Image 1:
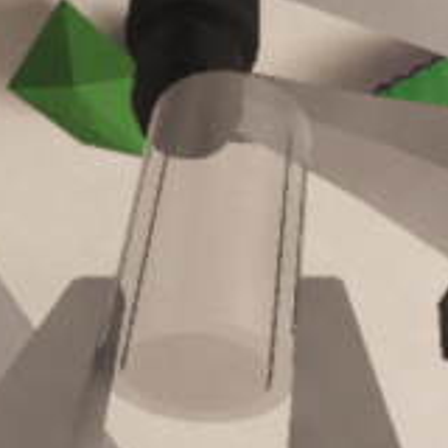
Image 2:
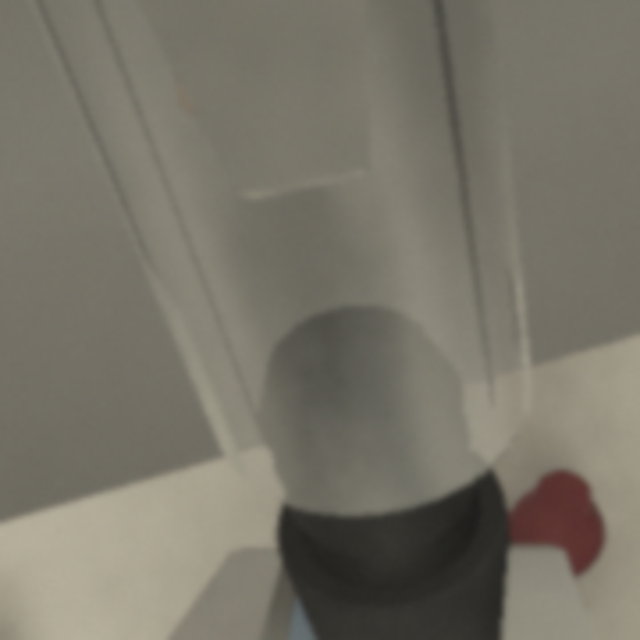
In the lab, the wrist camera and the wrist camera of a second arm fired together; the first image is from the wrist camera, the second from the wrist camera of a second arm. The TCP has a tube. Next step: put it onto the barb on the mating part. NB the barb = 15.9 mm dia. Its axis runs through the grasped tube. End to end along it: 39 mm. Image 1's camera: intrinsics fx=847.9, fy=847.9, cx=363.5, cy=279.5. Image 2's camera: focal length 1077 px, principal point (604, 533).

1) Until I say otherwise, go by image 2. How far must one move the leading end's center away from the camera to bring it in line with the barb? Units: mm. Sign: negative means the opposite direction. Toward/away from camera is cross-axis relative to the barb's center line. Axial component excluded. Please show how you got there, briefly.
Image 2: leading end at (376, 398), barb at (351, 363)
Image 1: leading end at (232, 133), barb at (185, 127)
Let g be the gap along the axis, d the offset away from image 2's camera, and s the offset to the right in image 2
s ≈ 1.1 mm
In image 2 it looks -2.8 mm out along the axis: 0.71 g + 0.7 d - 0.01 s = -2.8
In image 1 it looks 6.3 mm across the axis (right is positive): -0.98 d - 0.21 s = 6.3
Solving: g = 2.6 mm, d = -6.7 mm
=> 6.7
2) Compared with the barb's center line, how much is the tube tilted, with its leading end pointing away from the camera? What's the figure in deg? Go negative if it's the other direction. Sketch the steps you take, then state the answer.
Leading end at (376, 398)
10 mm back along its center line: (347, 281)
If it were straight, that would be at (349, 288)
The difference has a component of 7.8 px away from the camera
At about 10.99 px/mm, that's 7.8 / 10.99 = 0.7 mm
Its back end leans asin(0.7 / 10) = 4° that way, so its leading end points toward the camera
=> -4
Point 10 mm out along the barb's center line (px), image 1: (180, 178)
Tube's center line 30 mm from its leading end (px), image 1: (206, 310)
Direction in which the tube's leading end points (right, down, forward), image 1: [0.00, -0.79, 0.62]
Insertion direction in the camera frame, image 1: [-0.07, -0.78, 0.62]
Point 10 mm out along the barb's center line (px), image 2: (322, 257)
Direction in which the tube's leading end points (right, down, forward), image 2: [0.02, 0.63, 0.78]
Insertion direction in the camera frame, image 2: [0.00, 0.57, 0.82]
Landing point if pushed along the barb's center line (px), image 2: (383, 424)
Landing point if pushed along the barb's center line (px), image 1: (232, 119)
